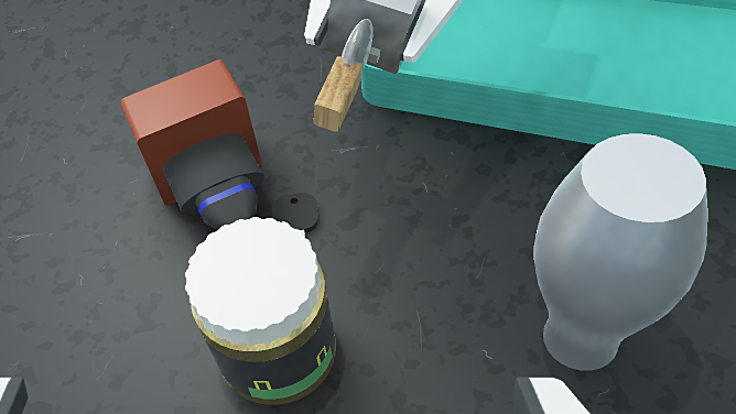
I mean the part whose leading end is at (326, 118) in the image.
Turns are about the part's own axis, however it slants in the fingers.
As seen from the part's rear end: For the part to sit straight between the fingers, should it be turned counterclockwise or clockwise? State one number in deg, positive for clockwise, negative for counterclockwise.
+12.4

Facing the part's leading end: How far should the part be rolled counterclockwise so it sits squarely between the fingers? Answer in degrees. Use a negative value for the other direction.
+12.4

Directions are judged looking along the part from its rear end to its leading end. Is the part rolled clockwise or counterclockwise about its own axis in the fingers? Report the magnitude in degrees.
12.4 degrees counterclockwise
